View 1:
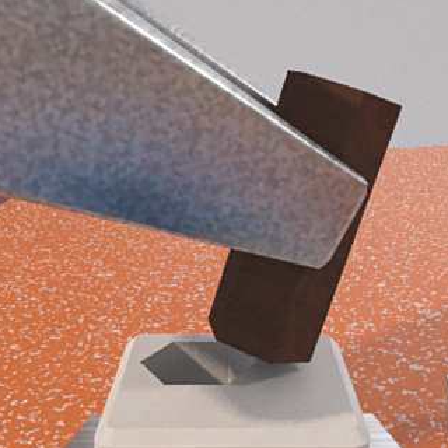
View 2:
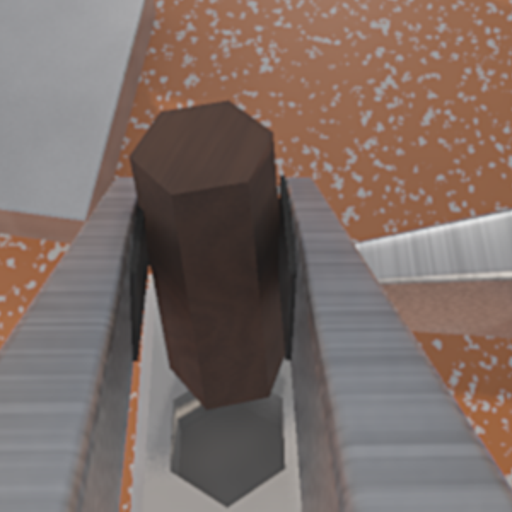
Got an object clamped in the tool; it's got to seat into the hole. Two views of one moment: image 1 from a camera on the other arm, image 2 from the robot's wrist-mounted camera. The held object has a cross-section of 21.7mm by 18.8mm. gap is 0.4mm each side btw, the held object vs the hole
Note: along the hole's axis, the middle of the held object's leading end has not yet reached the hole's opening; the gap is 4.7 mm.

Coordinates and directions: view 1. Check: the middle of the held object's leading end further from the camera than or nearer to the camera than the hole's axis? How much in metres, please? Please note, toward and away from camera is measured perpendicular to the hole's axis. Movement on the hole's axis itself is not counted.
Nearer, 0.0005 m
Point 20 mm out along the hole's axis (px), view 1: x=196, y=263
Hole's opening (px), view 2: x=227, y=433
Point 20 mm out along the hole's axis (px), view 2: x=223, y=398
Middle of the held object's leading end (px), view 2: x=229, y=356
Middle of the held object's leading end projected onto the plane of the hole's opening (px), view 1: x=257, y=362
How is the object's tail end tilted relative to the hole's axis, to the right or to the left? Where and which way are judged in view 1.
Right
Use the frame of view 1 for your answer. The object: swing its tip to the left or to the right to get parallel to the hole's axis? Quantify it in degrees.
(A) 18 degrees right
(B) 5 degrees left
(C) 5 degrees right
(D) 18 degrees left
A
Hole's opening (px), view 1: x=198, y=361
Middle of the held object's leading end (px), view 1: x=257, y=340
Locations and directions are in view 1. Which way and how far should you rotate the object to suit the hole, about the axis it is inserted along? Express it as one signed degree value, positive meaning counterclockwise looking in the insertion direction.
+20°
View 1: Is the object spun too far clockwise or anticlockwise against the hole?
clockwise
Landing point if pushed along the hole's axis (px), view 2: x=230, y=365
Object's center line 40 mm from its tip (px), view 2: x=208, y=191
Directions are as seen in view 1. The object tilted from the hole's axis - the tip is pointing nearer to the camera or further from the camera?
Nearer
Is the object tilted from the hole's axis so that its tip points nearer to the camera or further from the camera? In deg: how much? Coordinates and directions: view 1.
Nearer, 3 degrees
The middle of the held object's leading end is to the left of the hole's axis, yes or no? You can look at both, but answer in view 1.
No
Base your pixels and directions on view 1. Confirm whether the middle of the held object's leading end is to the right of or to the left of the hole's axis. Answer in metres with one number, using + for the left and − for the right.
-0.0115
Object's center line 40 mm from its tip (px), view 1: x=326, y=139
